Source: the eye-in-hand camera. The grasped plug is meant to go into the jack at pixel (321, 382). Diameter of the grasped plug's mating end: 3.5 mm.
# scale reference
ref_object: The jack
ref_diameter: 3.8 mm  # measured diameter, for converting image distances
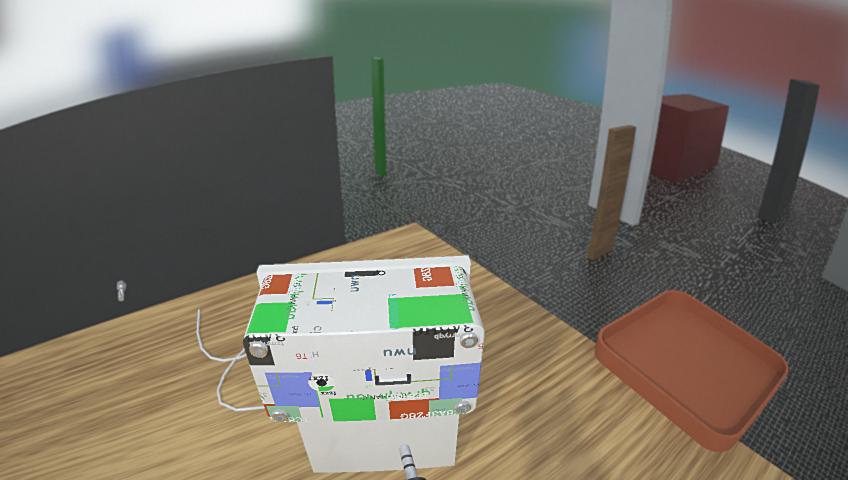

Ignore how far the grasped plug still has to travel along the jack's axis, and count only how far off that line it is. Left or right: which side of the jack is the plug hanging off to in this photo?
right
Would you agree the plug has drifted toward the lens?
No
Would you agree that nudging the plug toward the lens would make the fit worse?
No
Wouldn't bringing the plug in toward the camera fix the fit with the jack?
Yes
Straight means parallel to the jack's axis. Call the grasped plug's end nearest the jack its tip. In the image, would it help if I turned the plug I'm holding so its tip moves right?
Yes
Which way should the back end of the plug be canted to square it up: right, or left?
It should be canted left.
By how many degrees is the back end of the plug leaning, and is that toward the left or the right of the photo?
8.3°, toward the right.
